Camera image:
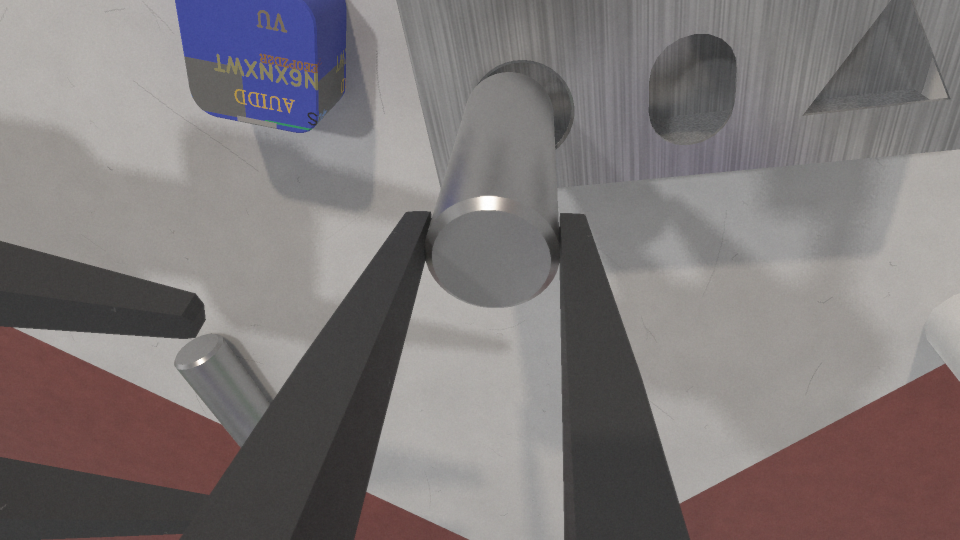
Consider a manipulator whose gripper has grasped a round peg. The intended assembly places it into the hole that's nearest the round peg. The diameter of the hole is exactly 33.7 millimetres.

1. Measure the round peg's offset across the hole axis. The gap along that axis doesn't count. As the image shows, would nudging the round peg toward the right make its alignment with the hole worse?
No

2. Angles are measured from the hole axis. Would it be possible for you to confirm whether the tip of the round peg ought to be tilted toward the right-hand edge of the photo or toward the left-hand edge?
It ought to be tilted toward the right-hand edge.

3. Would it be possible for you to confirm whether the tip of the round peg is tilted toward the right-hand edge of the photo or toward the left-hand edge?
It is tilted toward the left-hand edge.
